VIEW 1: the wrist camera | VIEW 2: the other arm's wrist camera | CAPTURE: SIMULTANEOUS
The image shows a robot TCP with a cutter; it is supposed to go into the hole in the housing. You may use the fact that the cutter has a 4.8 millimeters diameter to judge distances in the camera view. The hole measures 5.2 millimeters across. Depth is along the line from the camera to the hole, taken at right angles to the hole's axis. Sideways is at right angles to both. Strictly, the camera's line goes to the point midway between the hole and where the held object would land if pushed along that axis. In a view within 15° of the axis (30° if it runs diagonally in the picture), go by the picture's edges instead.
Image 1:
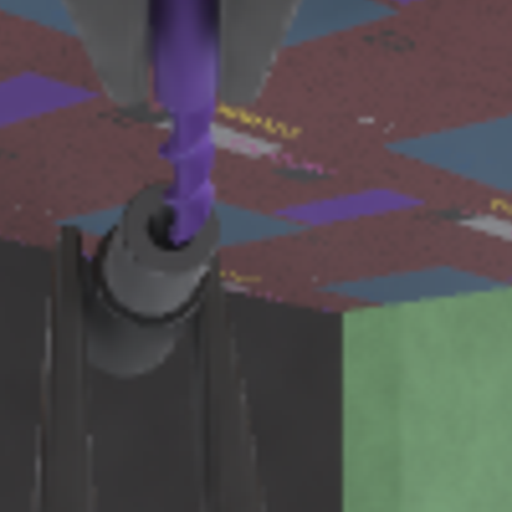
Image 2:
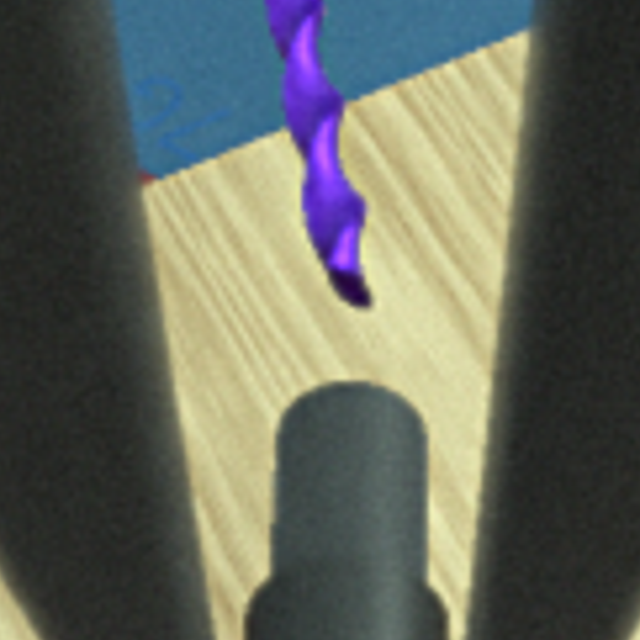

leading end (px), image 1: [186, 222]
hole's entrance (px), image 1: [171, 228]
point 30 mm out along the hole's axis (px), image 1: [218, 128]
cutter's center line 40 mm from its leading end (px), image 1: [184, 57]
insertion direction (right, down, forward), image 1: [-0.16, 0.27, 0.95]
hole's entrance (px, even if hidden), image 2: [351, 437]
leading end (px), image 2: [350, 288]
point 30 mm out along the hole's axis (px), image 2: [358, 151]
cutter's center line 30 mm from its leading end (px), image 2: [300, 30]
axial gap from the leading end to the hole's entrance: 11.4 mm
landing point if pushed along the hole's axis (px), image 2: [347, 405]
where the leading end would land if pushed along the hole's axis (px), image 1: [170, 254]

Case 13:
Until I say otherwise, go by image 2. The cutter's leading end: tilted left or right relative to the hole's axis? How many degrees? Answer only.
right, 8.7°

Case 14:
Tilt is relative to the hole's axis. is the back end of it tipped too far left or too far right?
left

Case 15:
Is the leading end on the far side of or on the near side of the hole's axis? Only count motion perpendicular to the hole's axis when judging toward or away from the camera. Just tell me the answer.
near side

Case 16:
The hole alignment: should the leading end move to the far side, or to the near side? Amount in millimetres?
far side, 2.9 mm
